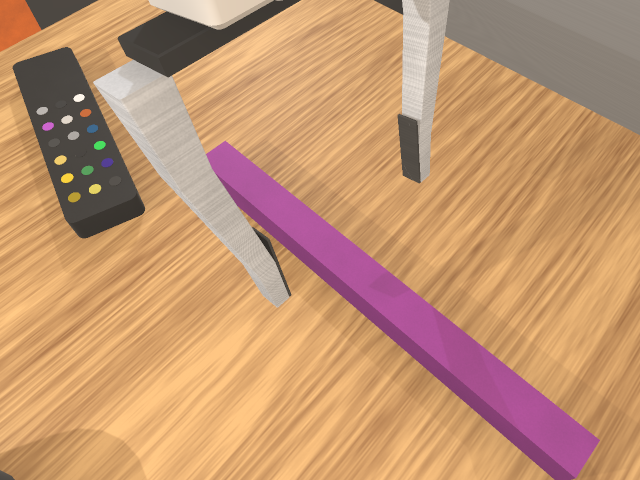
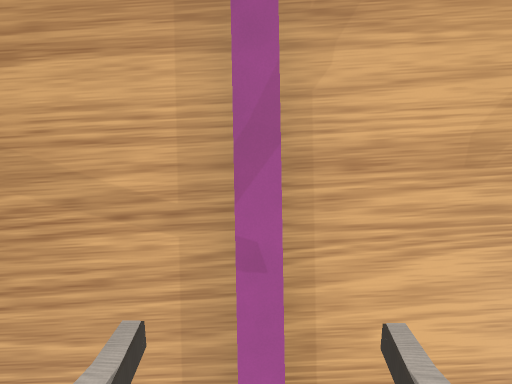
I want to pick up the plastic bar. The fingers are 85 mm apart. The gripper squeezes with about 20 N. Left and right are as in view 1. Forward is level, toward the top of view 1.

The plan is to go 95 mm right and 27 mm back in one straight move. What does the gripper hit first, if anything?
Nothing
